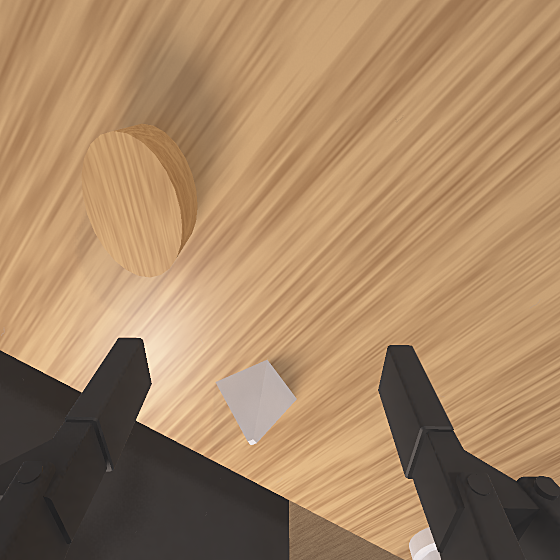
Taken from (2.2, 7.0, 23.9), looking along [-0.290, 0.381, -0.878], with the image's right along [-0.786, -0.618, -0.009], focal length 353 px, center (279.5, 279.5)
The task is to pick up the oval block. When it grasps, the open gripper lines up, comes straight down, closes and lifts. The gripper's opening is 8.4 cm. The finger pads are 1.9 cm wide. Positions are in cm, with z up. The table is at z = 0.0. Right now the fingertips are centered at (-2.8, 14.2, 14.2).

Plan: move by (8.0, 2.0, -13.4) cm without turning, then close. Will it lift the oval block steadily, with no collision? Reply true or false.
true
